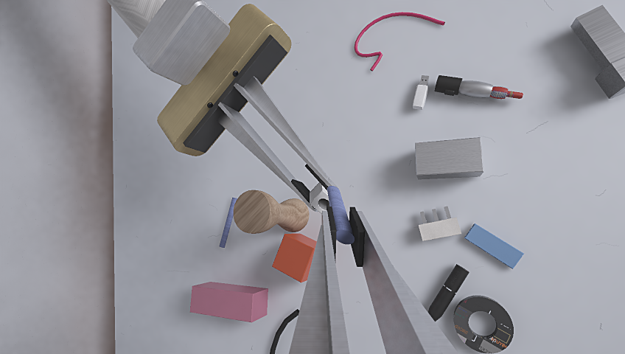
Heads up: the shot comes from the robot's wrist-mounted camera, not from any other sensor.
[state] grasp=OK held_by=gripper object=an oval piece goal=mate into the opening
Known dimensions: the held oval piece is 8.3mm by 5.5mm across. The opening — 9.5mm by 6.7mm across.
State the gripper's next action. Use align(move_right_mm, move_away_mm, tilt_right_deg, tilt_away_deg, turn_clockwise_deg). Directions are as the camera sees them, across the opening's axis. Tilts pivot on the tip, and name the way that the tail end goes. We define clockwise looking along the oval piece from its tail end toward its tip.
align(-7.1, 11.2, 0, 2, 17)
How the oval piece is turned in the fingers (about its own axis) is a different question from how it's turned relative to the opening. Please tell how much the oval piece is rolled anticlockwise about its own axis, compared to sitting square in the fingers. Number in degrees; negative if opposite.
-24
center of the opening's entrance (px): (324, 204)
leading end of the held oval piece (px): (333, 190)
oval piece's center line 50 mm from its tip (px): (340, 220)
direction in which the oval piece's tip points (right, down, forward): [0.00, -0.22, 0.98]
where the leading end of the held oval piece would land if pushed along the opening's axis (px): (332, 186)
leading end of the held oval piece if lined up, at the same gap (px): (325, 209)
